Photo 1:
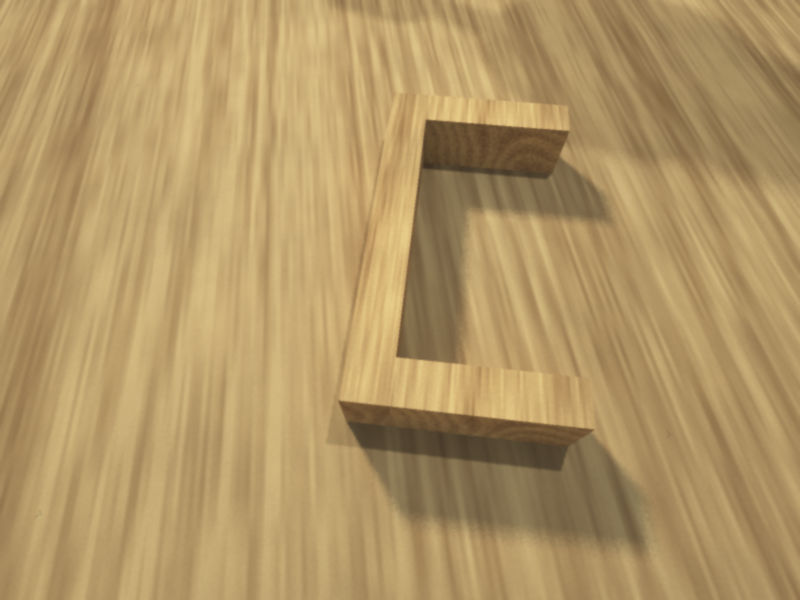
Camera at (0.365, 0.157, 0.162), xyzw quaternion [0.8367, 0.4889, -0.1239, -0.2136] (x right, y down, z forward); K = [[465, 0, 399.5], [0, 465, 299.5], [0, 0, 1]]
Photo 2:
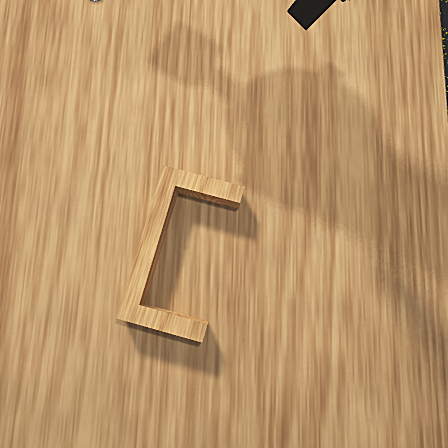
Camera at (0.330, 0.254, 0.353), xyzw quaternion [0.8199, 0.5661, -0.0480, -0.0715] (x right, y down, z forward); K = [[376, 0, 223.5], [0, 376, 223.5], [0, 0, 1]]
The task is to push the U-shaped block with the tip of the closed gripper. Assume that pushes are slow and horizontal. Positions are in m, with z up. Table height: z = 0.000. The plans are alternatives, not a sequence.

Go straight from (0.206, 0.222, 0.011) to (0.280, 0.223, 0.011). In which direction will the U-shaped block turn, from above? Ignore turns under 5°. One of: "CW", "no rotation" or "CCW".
CW

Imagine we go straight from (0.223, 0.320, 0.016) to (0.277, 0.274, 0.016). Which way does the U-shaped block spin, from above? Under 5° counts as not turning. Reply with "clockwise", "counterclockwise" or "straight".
clockwise

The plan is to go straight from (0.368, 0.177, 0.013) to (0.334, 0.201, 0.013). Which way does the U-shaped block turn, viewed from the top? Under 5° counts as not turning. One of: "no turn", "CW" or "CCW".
no turn

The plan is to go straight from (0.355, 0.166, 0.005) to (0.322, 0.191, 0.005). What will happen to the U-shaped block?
It slides along with almost no turn.
